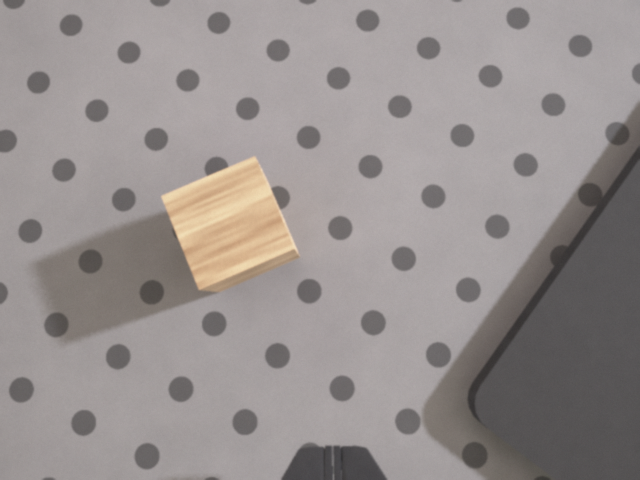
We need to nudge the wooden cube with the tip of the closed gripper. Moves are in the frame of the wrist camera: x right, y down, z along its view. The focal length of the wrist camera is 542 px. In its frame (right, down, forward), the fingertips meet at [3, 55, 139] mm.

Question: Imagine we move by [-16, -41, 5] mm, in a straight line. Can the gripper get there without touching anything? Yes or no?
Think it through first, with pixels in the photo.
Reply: Path of the gripper's tip: [332, 452] to [272, 291]
Height above the table: 23 mm to 23 mm
Nothing is in the way.
Answer: Yes

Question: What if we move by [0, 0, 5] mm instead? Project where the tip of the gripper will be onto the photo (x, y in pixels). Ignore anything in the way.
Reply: [332, 446]

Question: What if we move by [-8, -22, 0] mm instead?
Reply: [300, 367]
